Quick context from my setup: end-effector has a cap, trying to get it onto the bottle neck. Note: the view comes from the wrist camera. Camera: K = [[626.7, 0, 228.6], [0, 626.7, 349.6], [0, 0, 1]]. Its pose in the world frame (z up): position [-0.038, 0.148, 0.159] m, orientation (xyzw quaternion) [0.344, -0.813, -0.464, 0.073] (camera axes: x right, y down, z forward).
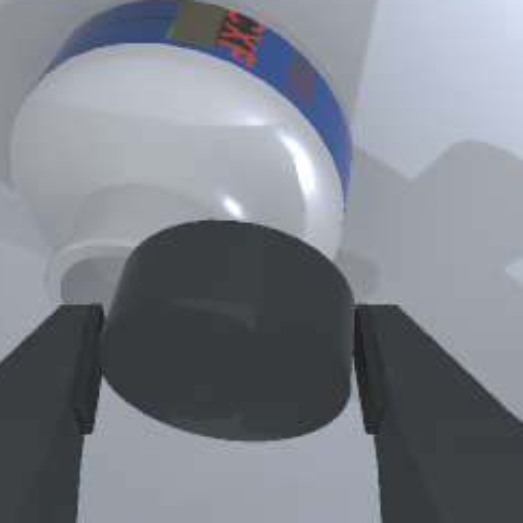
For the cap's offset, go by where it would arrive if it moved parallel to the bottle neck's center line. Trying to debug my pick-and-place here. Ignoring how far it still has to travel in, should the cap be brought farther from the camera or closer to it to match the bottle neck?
Farther

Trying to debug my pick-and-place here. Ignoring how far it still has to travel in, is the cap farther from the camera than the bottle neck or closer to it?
Closer
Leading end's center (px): [235, 306]
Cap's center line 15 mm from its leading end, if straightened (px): [219, 371]

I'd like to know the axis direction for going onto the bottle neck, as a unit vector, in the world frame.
[0.00, 0.00, -1.00]

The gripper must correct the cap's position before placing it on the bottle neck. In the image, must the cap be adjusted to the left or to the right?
To the left
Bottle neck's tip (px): [137, 312]

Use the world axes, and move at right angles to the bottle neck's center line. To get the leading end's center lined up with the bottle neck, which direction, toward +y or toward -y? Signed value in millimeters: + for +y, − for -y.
19.9
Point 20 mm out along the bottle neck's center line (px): [107, 394]

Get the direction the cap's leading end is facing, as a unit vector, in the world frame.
[0.04, 0.03, -1.00]

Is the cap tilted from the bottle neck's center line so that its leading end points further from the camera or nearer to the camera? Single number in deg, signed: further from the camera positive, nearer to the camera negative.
0.8
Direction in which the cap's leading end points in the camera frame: [0.15, -0.81, 0.57]
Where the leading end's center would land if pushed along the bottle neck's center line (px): [237, 301]

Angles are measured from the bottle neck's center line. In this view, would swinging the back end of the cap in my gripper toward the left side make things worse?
No

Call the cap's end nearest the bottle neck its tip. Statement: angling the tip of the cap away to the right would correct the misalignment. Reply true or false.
true
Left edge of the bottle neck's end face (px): [46, 283]
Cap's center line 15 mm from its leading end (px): [223, 372]
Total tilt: 2.9 degrees
